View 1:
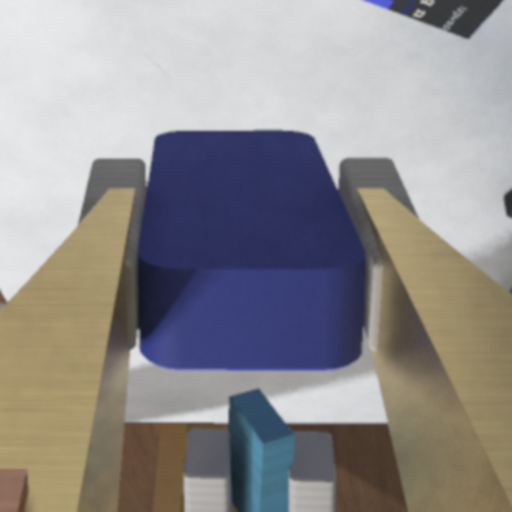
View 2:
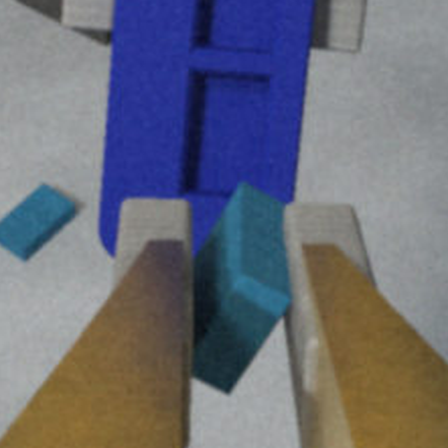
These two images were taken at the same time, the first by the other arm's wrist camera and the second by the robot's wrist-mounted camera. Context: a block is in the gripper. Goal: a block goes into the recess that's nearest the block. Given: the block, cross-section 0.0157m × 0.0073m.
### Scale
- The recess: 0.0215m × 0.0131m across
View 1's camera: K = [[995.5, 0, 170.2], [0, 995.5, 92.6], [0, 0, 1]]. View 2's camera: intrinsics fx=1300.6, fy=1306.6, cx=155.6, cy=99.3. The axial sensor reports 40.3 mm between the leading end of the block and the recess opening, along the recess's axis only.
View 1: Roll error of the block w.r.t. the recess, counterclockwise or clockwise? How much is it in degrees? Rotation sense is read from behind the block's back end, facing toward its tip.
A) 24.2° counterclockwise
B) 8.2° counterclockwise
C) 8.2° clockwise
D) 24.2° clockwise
D
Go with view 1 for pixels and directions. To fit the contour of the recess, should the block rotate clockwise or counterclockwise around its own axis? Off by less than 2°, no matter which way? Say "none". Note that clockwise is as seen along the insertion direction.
Counterclockwise
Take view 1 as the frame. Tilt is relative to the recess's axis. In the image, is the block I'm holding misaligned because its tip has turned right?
Yes
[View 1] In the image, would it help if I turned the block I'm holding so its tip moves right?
No
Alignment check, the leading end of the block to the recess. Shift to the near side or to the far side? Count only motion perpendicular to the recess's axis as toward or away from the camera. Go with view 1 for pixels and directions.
Near side
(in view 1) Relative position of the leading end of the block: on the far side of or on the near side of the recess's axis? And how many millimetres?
Far side, 4.9 mm
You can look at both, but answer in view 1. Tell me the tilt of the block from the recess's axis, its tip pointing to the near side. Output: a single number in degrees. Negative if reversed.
+9.5
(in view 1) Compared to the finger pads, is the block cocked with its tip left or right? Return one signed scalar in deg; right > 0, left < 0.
+2.4
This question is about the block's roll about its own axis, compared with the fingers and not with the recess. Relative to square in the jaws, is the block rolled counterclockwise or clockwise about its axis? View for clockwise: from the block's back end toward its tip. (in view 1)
Clockwise
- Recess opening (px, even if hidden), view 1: (258, 240)
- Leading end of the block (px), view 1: (260, 413)
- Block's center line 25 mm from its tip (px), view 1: (256, 505)
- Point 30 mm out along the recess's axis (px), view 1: (256, 380)
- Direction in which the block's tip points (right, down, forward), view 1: [0.00, -0.93, -0.38]
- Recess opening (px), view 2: (226, 138)
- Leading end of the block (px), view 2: (236, 235)
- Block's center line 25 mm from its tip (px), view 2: (235, 326)
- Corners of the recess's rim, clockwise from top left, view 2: (193, 73), (270, 79), (258, 202), (182, 195)
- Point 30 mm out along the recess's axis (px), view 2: (229, 183)
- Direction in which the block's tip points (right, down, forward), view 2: [0.07, -0.35, 0.93]
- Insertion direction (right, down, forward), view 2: [0.04, -0.19, 0.98]
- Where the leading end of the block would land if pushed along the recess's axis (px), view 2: (231, 166)
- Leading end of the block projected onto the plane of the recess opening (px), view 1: (263, 231)
